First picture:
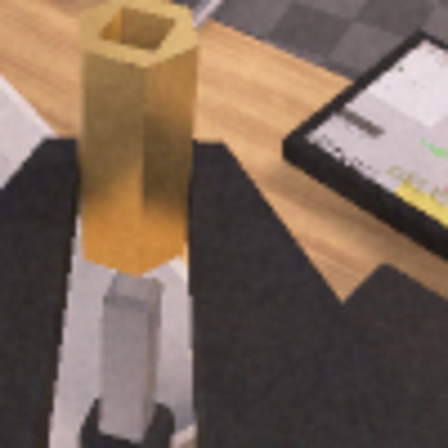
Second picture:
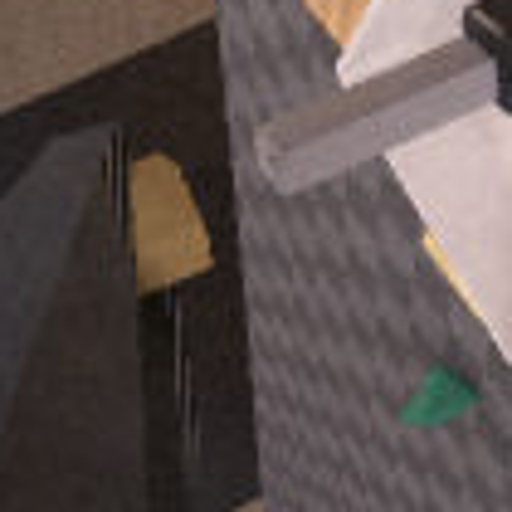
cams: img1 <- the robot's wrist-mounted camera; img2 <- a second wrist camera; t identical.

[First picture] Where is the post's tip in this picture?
(133, 285)
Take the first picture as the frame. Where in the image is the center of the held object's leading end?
(131, 238)
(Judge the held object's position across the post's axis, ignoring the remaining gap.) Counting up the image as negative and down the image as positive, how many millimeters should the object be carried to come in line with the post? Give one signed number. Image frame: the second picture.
-1.1 mm
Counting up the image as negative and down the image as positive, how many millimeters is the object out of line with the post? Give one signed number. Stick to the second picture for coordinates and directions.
+1.1 mm
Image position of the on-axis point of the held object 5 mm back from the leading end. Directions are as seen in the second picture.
(143, 225)
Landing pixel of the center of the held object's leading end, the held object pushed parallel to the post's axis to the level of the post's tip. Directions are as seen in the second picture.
(270, 172)
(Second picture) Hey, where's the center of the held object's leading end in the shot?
(186, 208)
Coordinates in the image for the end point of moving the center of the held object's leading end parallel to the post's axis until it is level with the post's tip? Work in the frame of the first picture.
(128, 295)
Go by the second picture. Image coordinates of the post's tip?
(263, 164)
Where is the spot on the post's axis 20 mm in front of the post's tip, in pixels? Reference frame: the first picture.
(137, 167)
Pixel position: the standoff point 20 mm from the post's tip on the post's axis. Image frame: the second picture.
(96, 233)
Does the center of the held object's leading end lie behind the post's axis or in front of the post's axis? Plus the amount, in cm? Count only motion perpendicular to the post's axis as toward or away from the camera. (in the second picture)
0.13 cm in front
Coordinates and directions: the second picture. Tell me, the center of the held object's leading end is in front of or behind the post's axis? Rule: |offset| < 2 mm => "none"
none
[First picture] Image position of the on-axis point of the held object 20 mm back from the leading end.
(135, 108)
